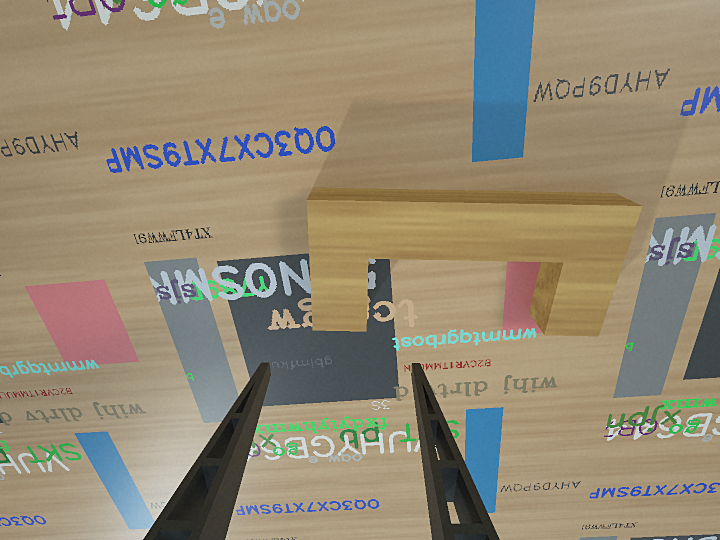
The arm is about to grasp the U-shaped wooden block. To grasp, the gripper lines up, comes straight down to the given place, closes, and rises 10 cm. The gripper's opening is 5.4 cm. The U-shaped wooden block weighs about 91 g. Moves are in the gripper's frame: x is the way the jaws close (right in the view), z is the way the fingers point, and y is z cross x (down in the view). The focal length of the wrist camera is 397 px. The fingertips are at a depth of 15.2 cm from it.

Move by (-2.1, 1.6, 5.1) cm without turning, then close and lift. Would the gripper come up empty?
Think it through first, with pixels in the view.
Open fingertips: (254, 328) and (359, 329)
Their height above the table: 2.8 cm
Way in: clear.
Between the pads: nothing. They close 0.6 cm short of it.
Answer: Yes.

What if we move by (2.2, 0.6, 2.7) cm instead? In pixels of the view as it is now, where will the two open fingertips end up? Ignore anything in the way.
(334, 339) and (454, 339)

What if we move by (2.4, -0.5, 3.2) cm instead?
(337, 311) and (457, 311)

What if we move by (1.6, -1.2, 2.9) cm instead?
(317, 302) and (442, 302)

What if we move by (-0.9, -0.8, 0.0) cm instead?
(245, 352) and (389, 352)

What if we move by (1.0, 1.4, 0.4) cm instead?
(299, 390) and (432, 391)

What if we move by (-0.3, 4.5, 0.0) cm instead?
(275, 450) and (400, 451)

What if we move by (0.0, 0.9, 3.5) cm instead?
(288, 334) and (403, 334)

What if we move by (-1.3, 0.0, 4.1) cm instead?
(261, 311) and (374, 311)
